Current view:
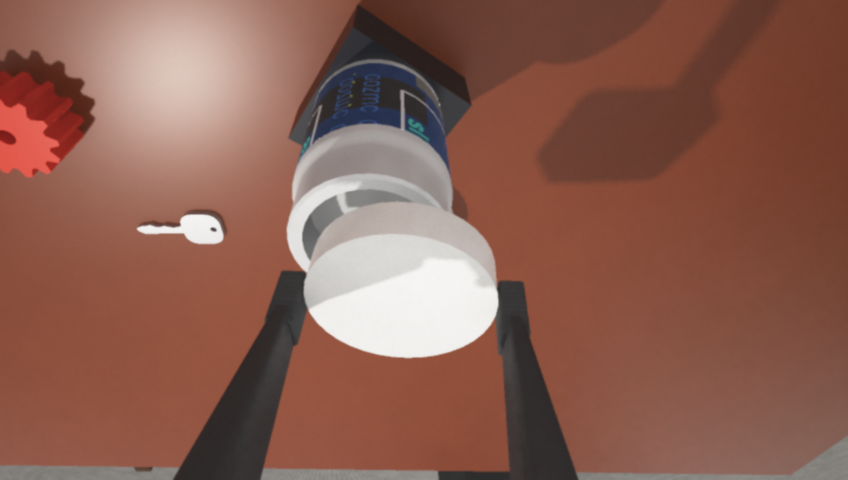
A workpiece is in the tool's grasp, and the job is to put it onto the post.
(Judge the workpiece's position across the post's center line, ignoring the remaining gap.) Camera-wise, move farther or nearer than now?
Nearer
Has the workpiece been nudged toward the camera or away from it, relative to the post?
Away from it
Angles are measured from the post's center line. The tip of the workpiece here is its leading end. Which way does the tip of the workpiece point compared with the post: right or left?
Right
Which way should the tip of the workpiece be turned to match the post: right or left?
Left
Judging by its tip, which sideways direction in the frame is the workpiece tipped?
Right
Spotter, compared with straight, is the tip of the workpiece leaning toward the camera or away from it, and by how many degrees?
Toward the camera, 3°
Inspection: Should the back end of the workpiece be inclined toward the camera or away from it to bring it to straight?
The back end should be inclined 3° toward the camera.
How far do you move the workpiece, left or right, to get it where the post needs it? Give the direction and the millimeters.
10.9 mm left
